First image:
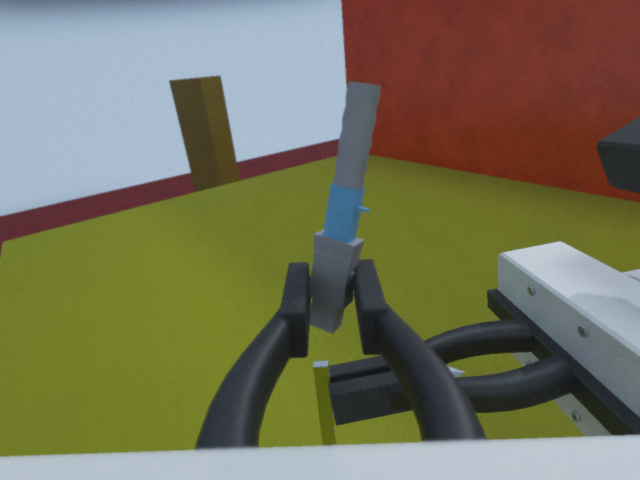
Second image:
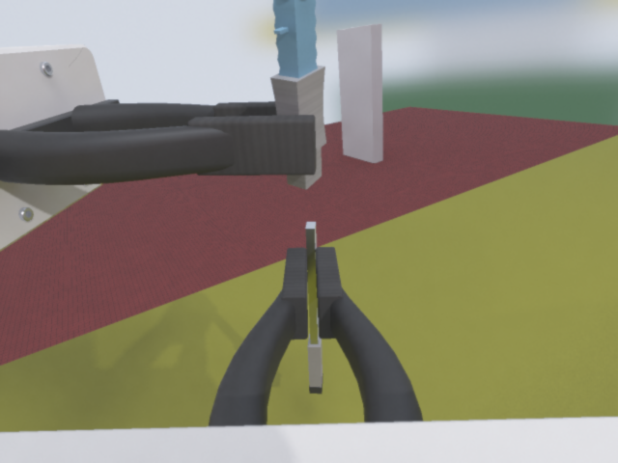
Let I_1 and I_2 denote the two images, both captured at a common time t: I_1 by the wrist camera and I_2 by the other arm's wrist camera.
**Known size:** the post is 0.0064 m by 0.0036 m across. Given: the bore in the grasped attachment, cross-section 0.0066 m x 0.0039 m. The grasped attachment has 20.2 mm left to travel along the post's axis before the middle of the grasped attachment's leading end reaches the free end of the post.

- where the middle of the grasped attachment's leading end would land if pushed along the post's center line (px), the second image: [306, 229]
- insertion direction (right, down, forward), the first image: [0.09, 0.93, 0.36]
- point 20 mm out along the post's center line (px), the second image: [309, 177]
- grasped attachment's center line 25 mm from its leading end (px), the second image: [301, 114]
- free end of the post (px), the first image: [320, 363]

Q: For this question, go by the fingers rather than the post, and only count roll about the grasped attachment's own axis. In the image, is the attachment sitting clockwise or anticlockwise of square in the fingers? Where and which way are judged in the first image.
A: clockwise

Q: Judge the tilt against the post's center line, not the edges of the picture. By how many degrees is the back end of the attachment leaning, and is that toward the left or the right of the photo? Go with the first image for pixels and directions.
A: 13°, toward the right.

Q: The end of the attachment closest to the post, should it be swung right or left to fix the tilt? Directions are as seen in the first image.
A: It should be swung right.
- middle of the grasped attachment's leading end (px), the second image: [304, 180]
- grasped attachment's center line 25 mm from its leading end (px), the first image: [334, 269]
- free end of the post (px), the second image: [310, 225]

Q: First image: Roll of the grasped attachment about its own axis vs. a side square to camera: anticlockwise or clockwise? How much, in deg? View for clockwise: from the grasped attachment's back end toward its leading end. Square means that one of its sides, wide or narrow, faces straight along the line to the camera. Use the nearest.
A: clockwise, 22°
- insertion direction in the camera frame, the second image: [0.03, 0.89, 0.45]
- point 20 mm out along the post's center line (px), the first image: [316, 324]
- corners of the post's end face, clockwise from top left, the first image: [313, 361], [328, 360], [328, 366], [313, 367]
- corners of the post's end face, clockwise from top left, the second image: [306, 221], [315, 221], [314, 228], [305, 228]
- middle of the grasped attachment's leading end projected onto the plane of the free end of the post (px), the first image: [329, 365]

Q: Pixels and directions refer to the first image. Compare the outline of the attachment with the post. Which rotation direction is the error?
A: Clockwise

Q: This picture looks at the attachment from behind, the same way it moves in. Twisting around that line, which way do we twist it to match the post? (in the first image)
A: Counterclockwise.

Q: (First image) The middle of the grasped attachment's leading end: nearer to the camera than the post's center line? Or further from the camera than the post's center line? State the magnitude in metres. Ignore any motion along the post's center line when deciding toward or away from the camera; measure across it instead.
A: nearer, 0.0015 m
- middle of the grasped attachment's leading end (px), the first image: [325, 324]

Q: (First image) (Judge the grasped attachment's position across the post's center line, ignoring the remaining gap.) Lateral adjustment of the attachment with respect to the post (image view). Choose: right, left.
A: Left

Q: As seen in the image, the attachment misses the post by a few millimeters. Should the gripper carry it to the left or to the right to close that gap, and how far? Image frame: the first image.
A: To the left, 3.5 mm
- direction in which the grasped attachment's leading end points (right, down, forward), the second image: [0.04, 0.77, 0.64]
